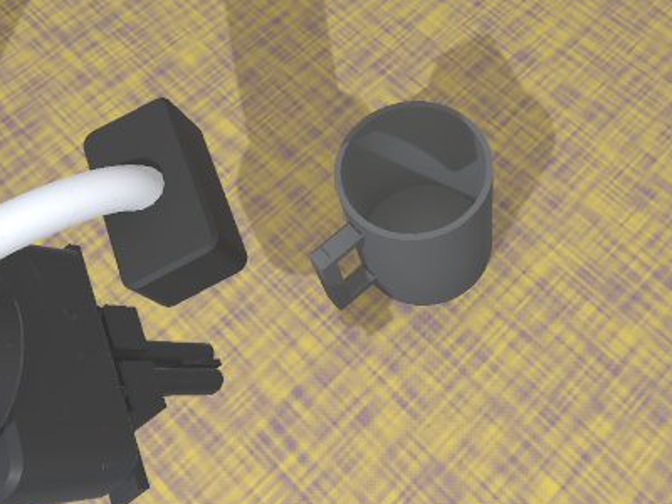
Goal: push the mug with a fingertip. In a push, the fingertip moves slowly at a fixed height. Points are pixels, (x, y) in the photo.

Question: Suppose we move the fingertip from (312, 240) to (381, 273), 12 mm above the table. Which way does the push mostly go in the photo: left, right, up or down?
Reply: right

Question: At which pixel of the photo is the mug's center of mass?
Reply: (413, 219)

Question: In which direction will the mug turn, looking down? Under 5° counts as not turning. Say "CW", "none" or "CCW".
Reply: CCW
